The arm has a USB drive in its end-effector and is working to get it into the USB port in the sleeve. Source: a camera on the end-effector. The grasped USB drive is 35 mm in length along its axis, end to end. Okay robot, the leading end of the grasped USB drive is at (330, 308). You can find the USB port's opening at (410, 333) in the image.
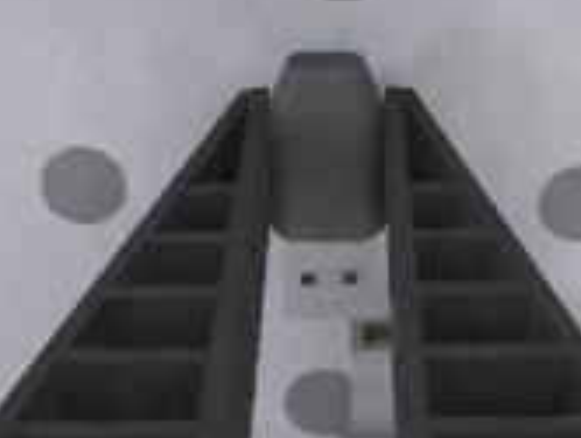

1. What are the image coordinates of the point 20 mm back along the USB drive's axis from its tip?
(327, 169)

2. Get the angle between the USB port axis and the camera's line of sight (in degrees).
58°

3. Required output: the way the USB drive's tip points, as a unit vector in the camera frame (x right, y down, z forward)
[0.01, 0.91, 0.42]

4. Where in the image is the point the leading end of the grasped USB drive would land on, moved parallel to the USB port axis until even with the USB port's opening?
(331, 344)
